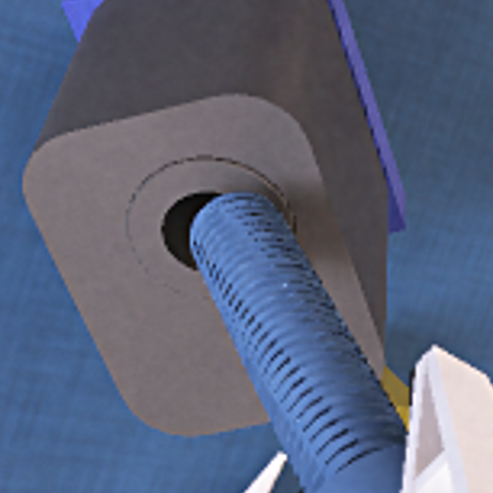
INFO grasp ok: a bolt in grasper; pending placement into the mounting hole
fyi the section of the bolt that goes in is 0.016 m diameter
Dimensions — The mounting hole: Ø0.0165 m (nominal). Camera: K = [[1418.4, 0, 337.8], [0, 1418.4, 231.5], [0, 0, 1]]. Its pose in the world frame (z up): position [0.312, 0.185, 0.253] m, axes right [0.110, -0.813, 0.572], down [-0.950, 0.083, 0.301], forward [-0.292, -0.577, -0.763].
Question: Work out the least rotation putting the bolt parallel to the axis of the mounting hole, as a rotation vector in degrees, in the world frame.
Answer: [-20, -8, -2]
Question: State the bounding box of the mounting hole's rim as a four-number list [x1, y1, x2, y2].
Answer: [161, 192, 260, 273]
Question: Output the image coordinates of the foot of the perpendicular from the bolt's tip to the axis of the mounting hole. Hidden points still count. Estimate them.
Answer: (209, 243)
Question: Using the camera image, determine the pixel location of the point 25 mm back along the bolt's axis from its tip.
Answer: (279, 314)
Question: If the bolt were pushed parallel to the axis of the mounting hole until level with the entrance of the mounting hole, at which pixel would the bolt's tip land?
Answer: (236, 221)
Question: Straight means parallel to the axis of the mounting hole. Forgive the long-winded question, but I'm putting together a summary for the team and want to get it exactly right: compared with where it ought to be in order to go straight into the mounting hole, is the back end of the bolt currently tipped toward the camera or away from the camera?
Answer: Toward
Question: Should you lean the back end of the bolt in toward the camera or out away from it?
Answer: away
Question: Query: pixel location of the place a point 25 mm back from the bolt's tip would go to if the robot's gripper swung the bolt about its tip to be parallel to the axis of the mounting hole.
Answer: (217, 326)
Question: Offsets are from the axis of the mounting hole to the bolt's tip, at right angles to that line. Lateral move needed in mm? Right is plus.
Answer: -4 mm
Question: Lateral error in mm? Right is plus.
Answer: 4 mm
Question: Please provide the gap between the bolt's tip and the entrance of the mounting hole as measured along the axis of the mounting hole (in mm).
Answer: 3
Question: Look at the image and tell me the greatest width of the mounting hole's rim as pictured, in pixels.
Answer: 99
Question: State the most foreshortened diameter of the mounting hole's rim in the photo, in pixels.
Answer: 81
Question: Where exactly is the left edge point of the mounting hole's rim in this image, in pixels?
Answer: (162, 224)
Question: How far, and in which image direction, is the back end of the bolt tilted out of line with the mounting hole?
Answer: 20° to the right
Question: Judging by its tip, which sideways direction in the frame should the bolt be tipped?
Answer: Right
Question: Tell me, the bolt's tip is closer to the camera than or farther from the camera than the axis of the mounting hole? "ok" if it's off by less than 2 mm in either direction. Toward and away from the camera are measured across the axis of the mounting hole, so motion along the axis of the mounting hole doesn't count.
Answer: closer
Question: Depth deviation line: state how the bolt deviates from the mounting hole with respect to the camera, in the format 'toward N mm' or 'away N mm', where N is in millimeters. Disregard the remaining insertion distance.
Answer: toward 3 mm
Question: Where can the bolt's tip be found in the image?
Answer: (234, 231)
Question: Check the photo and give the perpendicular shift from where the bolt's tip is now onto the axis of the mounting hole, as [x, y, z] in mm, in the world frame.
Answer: [-2.7, 2.8, -3.1]
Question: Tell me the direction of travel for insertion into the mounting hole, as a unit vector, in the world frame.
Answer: [0.30, -0.56, -0.78]
